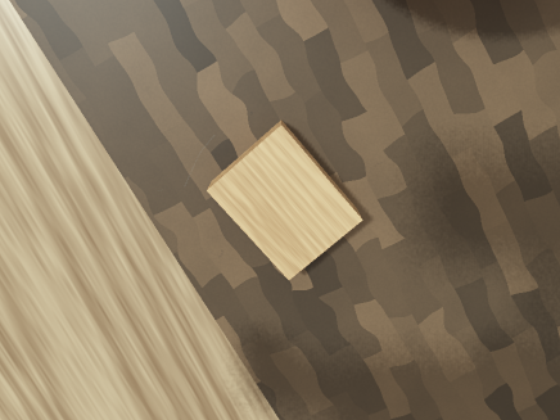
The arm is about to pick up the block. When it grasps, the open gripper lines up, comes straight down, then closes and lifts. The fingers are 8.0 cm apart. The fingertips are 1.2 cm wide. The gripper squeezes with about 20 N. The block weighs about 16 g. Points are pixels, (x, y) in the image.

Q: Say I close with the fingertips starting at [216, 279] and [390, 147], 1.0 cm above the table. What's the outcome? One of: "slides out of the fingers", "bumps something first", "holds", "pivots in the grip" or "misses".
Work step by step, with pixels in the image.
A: Way in: clear.
The fingers overlap it by 0.8 cm from their tips.
Width at the pads: 3.4 cm
Once gripped, the pads press on it head-on.
Weight: about 16 g
Center of mass: [285, 199], 0.8 cm horizontally from the middle of where it's gripped
The pads can hold that.
Answer: holds
